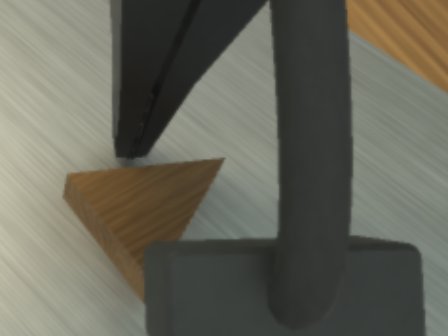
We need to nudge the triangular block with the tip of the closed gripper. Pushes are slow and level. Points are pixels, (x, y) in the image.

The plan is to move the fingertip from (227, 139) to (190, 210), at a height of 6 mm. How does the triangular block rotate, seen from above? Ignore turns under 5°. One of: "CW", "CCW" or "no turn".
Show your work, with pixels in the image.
In the image, it goes mostly down.
The center of mass is at (144, 214). Projected to the push's height, it's at (143, 218).
The push's line passes right of the center of mass.
Pushing down, right of the center of mass, turns it clockwise.
Answer: CW
